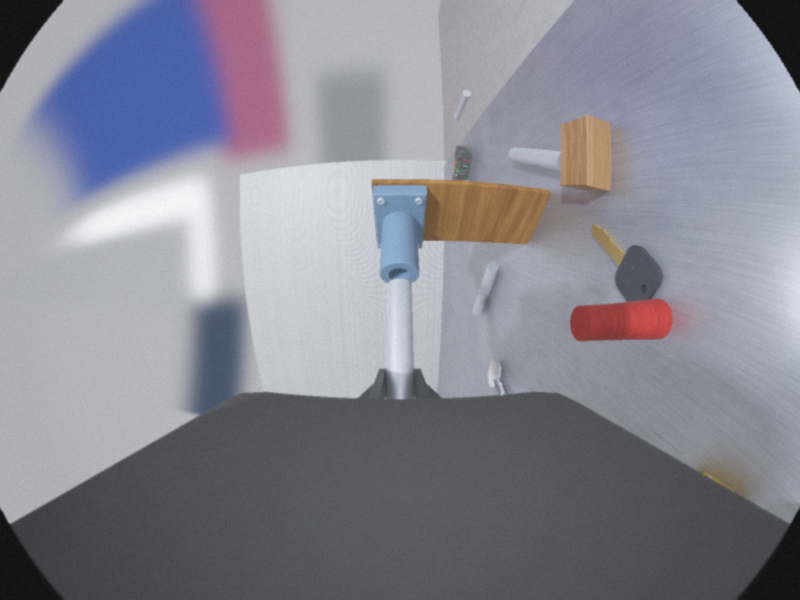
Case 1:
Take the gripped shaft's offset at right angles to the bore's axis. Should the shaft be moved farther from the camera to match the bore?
Yes
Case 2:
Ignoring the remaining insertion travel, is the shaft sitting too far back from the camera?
No.
